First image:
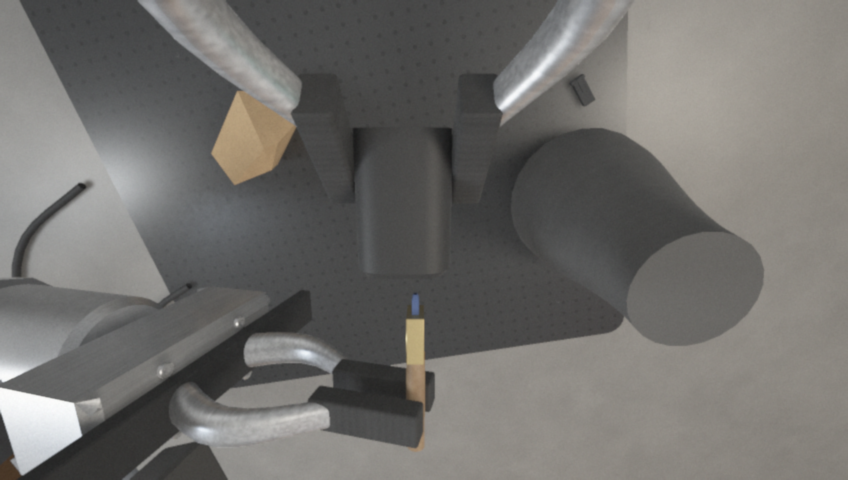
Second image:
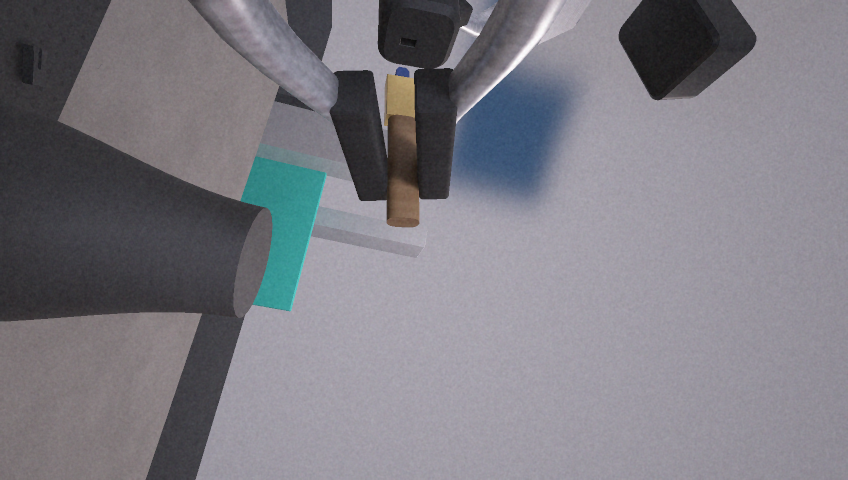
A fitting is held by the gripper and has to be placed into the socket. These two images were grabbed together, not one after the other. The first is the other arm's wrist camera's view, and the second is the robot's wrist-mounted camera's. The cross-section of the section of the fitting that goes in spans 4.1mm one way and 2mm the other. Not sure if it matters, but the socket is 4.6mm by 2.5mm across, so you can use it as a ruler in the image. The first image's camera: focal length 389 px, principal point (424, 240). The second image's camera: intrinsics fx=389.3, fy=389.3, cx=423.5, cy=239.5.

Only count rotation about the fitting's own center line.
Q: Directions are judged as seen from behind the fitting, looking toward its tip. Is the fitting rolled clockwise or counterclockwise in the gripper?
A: Clockwise
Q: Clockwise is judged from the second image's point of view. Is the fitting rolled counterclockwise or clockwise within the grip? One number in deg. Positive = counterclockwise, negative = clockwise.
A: -14
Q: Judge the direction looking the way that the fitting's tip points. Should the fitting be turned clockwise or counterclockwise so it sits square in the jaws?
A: Counterclockwise
